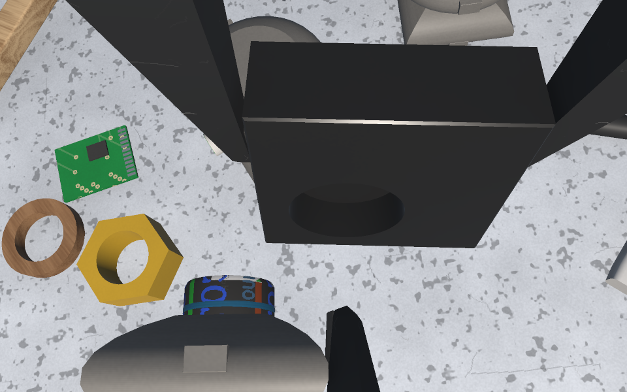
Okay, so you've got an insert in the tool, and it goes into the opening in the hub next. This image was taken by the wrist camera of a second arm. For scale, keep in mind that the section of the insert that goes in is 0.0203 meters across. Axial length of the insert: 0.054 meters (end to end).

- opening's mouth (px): (346, 212)
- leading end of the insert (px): (230, 284)
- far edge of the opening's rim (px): (339, 237)
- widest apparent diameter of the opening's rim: 116 px
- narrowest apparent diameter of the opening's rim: 54 px
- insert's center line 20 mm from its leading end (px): (226, 376)
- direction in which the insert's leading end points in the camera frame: [-0.02, -0.93, 0.36]
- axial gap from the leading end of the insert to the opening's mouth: 0.71 cm
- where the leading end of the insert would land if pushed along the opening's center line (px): (233, 255)
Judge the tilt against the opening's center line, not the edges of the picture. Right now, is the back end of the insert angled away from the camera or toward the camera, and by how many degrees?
Away from the camera, 8 degrees
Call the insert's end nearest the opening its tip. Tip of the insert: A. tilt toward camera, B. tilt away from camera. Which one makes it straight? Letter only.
B
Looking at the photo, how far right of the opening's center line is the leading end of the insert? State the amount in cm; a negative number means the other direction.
-2.36
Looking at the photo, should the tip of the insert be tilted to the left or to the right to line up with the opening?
To the right.
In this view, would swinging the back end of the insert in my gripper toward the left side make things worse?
No
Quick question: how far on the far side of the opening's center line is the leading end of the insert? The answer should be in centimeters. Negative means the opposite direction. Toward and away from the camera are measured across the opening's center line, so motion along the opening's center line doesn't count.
2.48
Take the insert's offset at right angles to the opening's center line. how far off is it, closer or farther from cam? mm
farther, 24.8 mm
